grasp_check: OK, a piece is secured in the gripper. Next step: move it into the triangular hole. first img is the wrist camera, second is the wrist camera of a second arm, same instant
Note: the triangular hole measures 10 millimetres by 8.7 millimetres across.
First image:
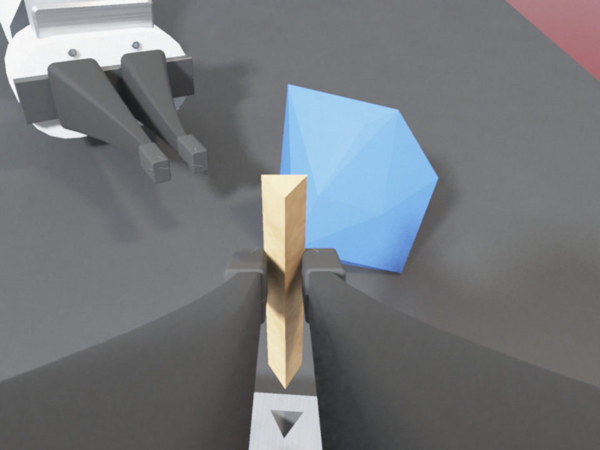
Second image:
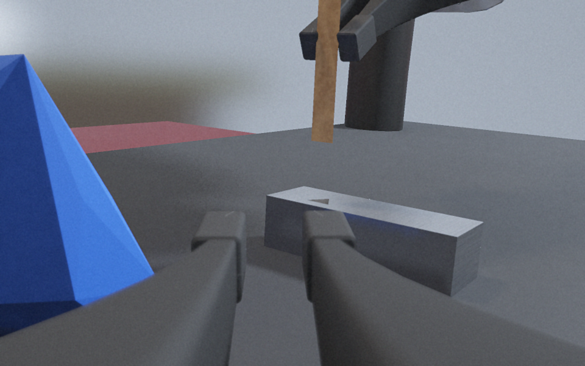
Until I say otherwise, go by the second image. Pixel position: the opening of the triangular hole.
(321,201)
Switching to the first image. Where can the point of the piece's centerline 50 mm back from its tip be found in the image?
(284,219)
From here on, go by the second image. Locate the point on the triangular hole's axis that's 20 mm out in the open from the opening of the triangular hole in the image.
(324,149)
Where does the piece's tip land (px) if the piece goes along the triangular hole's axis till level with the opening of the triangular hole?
(320,201)
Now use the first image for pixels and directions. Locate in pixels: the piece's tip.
(285,371)
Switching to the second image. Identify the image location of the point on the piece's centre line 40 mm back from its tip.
(331,31)
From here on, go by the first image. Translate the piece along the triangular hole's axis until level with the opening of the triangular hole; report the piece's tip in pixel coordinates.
(286,419)
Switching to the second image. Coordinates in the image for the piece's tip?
(324,141)
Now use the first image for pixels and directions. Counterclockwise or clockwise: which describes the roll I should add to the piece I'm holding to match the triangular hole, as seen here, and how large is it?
Clockwise, 6°.
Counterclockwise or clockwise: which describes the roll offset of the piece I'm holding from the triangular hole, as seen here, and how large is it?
Counterclockwise, 6°.
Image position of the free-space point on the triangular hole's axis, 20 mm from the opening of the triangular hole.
(285,378)
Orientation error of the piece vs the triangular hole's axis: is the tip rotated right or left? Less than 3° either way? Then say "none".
none
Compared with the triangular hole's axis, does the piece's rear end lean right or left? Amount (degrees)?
right, 1°
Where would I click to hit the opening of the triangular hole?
(285,419)
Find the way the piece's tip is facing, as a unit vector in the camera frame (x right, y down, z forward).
[-0.02, 0.79, 0.61]
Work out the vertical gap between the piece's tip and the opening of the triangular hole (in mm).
22.9 mm
